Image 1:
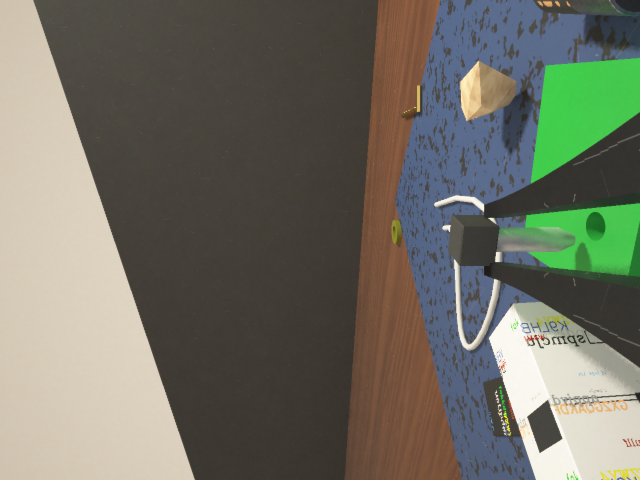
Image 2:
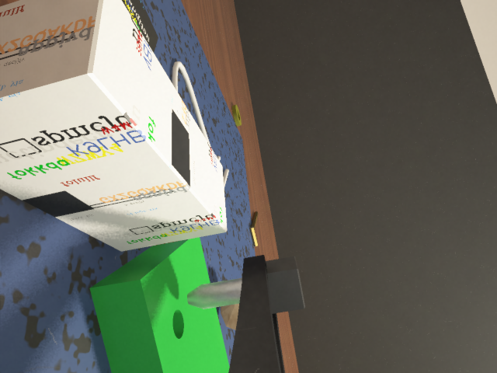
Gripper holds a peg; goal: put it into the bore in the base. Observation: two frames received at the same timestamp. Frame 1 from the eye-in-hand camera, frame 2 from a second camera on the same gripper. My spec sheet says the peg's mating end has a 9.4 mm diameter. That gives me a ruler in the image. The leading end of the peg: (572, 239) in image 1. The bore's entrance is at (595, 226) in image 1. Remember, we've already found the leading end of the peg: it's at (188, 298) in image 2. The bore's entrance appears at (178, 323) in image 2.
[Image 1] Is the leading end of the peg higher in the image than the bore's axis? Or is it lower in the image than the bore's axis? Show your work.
Leading end at (572, 239), bore at (595, 226)
Gap along the axis ≈ 3.9 mm
Pushed straight in, it lands at (582, 239)
Its miss has a component of 12.2 px down in the image
Scale that way ≈ 2.68 px/mm
Offset = 12.2 / 2.68 = 4.6 mm
So: lower

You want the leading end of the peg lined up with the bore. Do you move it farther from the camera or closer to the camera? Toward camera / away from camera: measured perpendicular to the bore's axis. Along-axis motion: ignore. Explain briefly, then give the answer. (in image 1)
Image 1: leading end at (572, 239), bore at (595, 226)
Image 2: leading end at (188, 298), bore at (178, 323)
Let g be the gap along the axis, d the offset away from image 1's camera, and s the offset downward in image 1
s ≈ 4.6 mm
In image 1 it looks 7.7 mm out along the axis: 0.82 g + 0.57 d - 0.01 s = 7.7
In image 2 it looks -8.7 mm across the axis (down is positive): -0.69 d - 0.72 s = -8.7
Solving: g = 4.0 mm, d = 7.8 mm
So: closer

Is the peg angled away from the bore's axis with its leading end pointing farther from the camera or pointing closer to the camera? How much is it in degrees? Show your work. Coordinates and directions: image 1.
Leading end at (572, 239)
30 mm back along its center line: (493, 239)
If it were straight, that would be at (495, 243)
The difference has a component of 2.3 px farther from the camera
At about 1.18 px/mm, that's 2.3 / 1.18 = 1.9 mm
Its back end leans asin(1.9 / 30) = 4° that way, so its leading end points closer to the camera
So: closer, 4°

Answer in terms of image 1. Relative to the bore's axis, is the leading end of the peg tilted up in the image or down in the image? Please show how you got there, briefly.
Leading end at (572, 239)
30 mm back along its center line: (493, 239)
If it were straight, that would be at (495, 243)
The difference has a component of 3.7 px up in the image
At about 2.64 px/mm, that's 3.7 / 2.64 = 1.4 mm
Its back end leans asin(1.4 / 30) = 3° that way, so its leading end points down in the image
So: down
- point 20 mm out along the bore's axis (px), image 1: (542, 228)
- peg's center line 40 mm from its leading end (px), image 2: (288, 282)
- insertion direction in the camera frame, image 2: [-0.97, 0.20, 0.16]
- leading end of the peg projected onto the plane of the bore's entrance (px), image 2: (179, 300)
